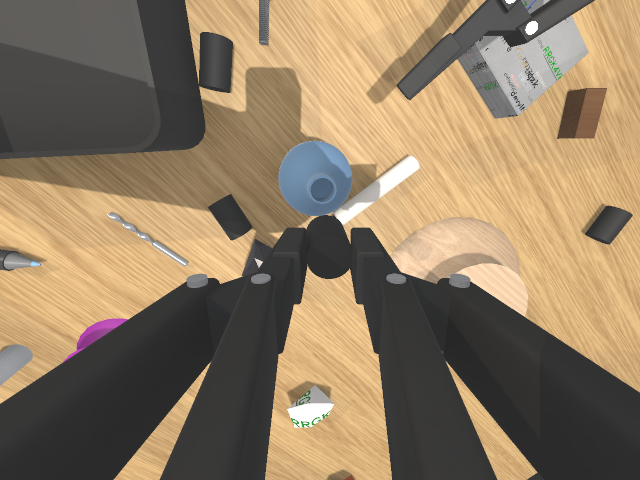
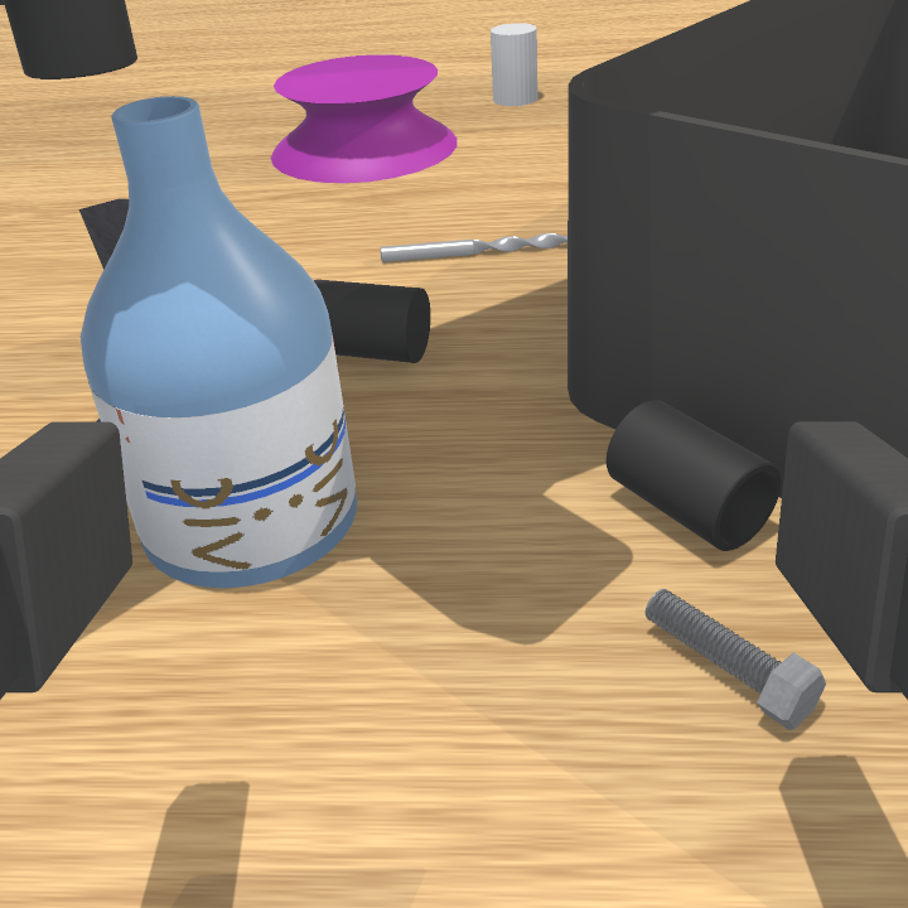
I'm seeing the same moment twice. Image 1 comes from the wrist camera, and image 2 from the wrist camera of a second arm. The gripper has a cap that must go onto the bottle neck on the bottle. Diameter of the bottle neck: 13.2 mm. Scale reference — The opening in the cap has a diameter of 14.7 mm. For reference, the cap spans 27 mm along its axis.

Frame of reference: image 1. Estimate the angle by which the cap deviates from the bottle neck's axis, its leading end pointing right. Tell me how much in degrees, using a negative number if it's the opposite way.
+2
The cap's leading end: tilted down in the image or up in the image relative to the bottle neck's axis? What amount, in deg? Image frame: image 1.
2° up
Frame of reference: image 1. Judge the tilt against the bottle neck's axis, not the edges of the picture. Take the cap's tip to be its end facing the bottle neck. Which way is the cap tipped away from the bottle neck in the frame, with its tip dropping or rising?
rising
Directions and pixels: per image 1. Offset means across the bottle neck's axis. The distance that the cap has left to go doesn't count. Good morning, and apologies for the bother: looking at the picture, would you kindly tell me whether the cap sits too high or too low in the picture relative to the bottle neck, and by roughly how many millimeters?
Too low, by 19.4 mm
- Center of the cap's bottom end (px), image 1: (325, 233)
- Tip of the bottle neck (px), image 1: (322, 190)
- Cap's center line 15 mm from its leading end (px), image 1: (327, 245)
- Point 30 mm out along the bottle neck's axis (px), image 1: (330, 203)
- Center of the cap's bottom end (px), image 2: (81, 66)
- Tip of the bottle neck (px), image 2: (154, 108)
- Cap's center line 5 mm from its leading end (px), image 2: (73, 33)
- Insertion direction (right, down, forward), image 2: [0.06, 0.81, 0.59]
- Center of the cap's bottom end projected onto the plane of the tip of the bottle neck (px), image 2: (88, 89)
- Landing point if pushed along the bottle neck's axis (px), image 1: (324, 231)
